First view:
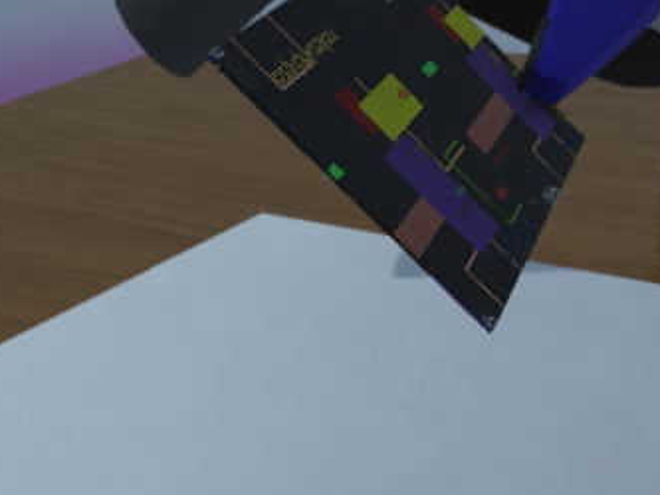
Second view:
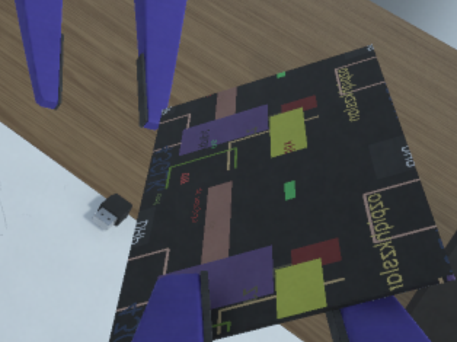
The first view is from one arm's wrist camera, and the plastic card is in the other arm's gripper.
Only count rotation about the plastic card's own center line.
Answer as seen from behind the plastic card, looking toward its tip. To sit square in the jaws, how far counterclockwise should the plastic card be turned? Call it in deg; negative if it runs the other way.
-17
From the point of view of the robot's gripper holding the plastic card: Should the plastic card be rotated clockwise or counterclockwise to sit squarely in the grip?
Clockwise
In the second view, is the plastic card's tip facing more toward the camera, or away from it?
Away
